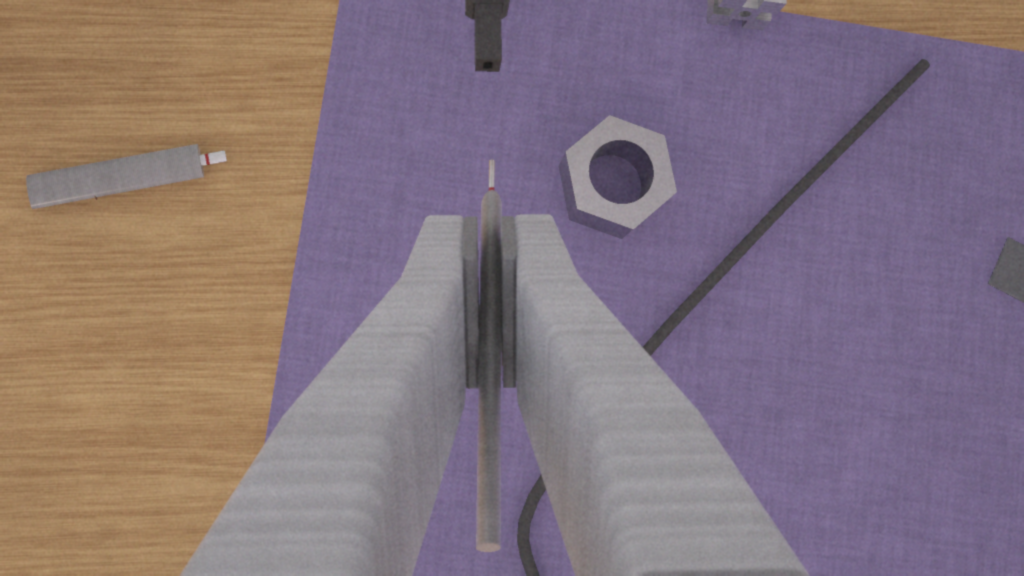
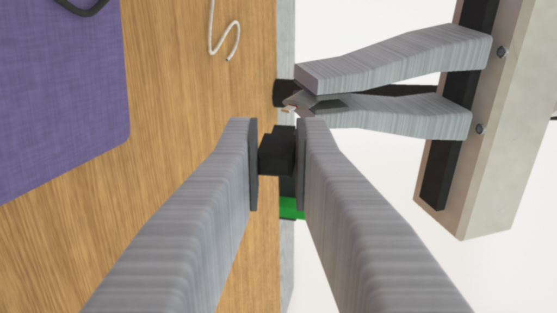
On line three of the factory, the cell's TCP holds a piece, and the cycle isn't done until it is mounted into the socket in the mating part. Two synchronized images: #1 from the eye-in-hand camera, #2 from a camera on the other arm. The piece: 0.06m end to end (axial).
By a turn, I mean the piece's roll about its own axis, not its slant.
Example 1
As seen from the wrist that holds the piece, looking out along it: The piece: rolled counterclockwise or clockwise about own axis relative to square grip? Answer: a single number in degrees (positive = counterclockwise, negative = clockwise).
-1

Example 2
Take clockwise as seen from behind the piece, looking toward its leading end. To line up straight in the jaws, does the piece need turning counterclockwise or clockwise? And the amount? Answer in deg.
1° counterclockwise
